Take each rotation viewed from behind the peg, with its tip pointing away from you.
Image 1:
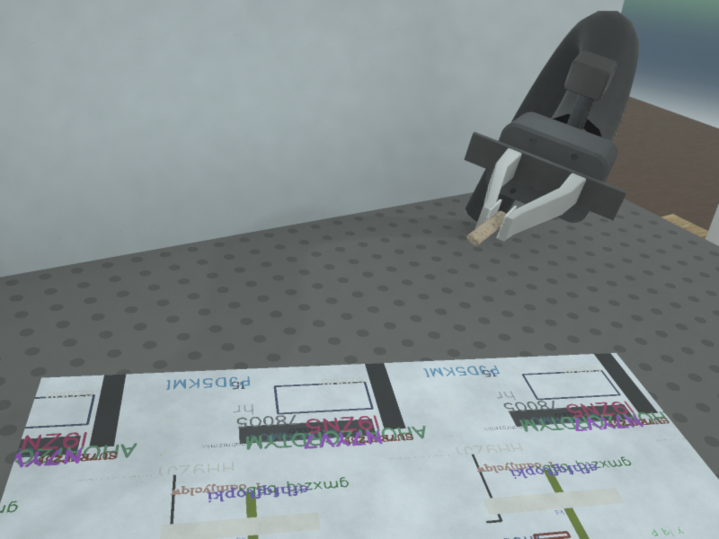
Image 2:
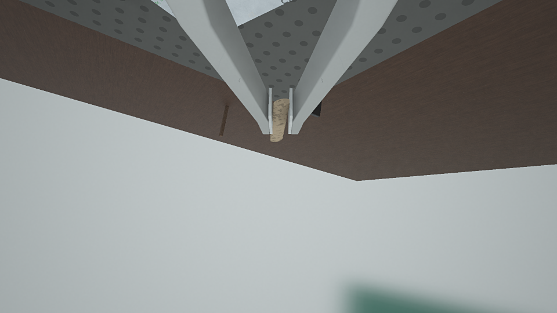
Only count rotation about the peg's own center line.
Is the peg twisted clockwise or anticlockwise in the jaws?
Anticlockwise
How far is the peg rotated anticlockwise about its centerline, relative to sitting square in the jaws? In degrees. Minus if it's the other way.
15
